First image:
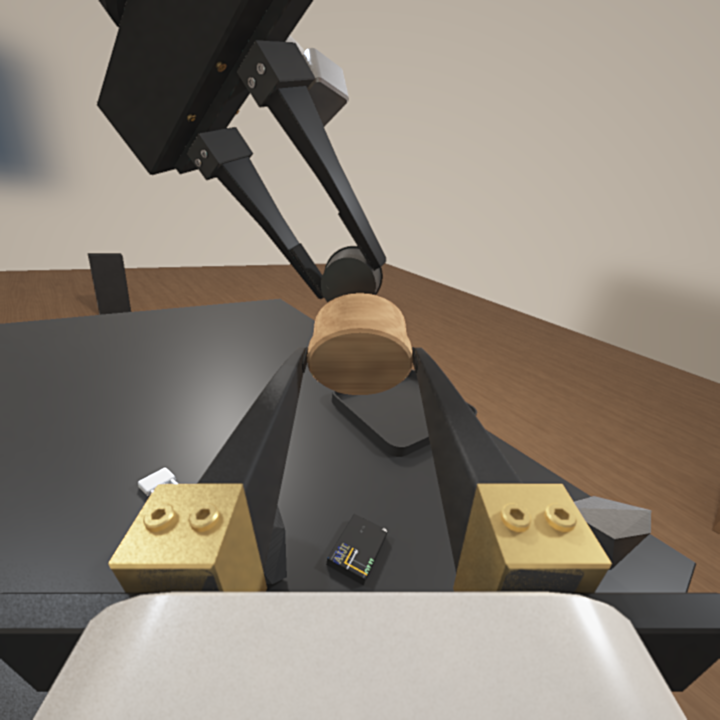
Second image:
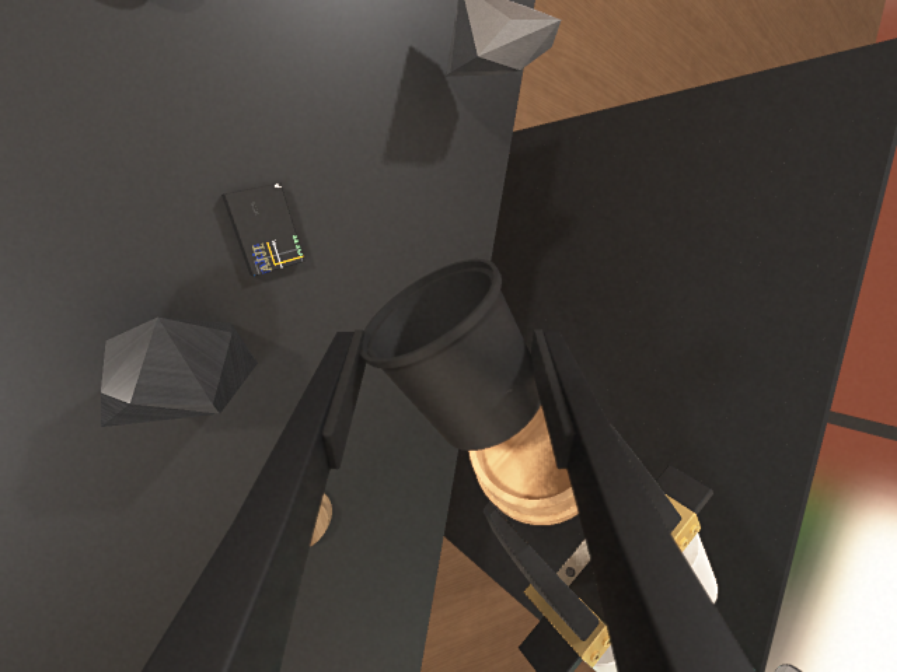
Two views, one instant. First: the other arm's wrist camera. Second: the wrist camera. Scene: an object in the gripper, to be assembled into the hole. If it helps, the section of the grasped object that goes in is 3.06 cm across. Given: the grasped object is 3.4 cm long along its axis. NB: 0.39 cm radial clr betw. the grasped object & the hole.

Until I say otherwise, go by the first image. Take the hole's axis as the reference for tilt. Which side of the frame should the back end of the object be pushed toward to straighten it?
Left
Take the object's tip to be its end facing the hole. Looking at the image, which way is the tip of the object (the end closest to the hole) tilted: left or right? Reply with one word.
left
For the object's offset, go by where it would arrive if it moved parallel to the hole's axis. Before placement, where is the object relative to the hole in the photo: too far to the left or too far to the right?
It's too far to the left.
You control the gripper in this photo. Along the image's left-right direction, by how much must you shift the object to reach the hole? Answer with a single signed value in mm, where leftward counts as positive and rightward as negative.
-6.3 mm
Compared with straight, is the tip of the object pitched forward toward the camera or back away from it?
The tip is pitched forward toward the camera.
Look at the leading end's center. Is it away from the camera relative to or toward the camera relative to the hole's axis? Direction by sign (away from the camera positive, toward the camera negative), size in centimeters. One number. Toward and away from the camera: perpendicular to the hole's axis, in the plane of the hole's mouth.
0.40
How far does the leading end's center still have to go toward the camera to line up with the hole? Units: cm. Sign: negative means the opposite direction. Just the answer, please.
0.40
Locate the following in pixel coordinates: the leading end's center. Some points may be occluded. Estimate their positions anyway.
(348, 286)
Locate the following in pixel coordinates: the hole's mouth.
(360, 328)
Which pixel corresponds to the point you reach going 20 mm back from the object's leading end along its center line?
(351, 280)
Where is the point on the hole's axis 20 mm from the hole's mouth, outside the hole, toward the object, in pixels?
(360, 300)
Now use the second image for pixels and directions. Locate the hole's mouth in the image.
(531, 439)
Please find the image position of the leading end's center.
(491, 404)
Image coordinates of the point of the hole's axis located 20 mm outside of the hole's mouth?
(524, 417)
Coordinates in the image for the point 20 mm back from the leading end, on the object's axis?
(455, 350)
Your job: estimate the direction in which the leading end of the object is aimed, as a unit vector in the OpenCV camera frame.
[0.49, 0.74, 0.46]
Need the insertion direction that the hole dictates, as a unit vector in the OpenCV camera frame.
[0.25, 0.51, 0.82]
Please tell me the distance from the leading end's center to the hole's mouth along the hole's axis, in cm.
3.61 cm
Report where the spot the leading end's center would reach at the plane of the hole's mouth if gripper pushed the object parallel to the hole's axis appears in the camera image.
(509, 446)
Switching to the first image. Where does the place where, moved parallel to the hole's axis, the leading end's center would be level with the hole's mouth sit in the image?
(346, 333)
